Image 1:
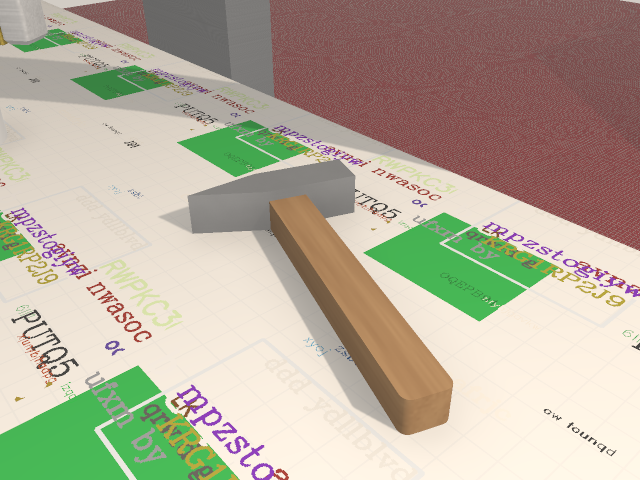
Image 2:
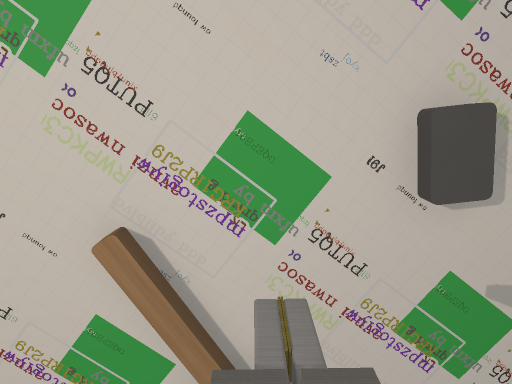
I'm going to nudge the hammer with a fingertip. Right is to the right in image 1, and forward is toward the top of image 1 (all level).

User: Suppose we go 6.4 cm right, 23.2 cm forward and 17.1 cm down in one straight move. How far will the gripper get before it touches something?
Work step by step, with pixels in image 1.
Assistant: Path of the gripper's tip: (11, 40) to (277, 185)
Height above the table: 18.4 cm to 1.3 cm
After 26.5 cm, a finger hits the hammer at (268, 175).
Answer: About 26.5 cm
